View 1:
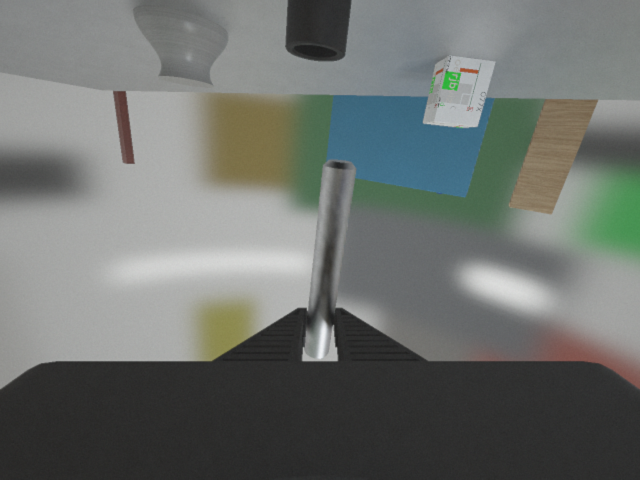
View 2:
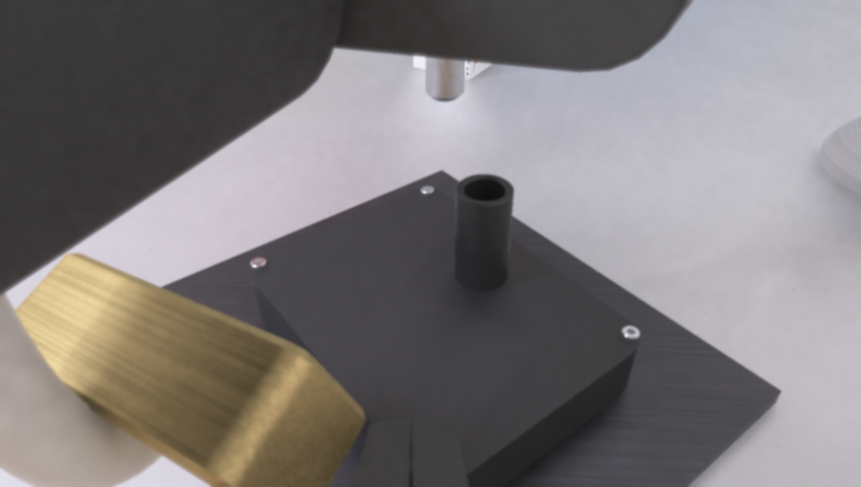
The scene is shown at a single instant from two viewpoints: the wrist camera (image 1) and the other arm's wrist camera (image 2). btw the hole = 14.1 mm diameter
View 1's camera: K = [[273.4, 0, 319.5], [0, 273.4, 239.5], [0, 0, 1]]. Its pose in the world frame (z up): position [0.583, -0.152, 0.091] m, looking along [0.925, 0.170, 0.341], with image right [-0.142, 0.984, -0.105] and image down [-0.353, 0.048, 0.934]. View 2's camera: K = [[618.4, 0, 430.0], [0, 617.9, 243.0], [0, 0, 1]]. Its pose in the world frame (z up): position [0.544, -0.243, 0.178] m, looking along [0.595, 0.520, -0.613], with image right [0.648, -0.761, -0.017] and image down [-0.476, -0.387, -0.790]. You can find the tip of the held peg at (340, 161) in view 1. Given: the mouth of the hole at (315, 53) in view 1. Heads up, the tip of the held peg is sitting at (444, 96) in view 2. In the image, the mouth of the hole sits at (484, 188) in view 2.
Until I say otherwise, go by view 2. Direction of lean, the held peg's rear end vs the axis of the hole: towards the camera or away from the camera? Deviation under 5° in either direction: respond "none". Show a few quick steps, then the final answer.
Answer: If it were straight, the held peg would be seen about 66° from end-on
It's seen about 67° from end-on
Its rear end leans 67 - 66 = 1° away from the camera, so its tip points towards the camera
So: none
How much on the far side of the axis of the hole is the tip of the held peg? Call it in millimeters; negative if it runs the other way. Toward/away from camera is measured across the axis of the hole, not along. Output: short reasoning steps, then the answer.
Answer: View 2: tip at (444, 96), hole at (484, 188)
View 1: tip at (340, 161), hole at (315, 53)
Let g be the gap along the axis, d the offset away from view 2's camera, and s the offset to the right in view 2
s ≈ -13.3 mm
In view 2 it looks 27.4 mm out along the axis: 0.84 g + 0.54 d + 0.02 s = 27.4
In view 1 it looks 11.8 mm across the axis (right is positive): 0.52 d - 0.85 s = 11.8
Solving: g = 32.3 mm, d = 1.0 mm
So: +1.0
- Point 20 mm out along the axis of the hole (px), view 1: (309, 119)
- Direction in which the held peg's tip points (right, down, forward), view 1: [0.10, -0.92, -0.38]
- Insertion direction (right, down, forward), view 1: [0.10, -0.93, -0.34]
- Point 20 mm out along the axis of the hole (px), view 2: (487, 134)
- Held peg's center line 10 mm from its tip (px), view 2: (445, 64)
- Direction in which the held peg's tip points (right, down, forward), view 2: [0.00, 0.81, 0.59]
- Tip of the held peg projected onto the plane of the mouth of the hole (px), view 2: (445, 186)
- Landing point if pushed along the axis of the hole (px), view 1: (354, 52)
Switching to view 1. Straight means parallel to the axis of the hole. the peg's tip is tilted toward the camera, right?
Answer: yes
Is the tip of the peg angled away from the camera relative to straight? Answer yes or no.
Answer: no
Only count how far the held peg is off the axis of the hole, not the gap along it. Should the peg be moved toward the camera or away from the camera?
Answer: away from the camera
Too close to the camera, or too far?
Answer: Too close.
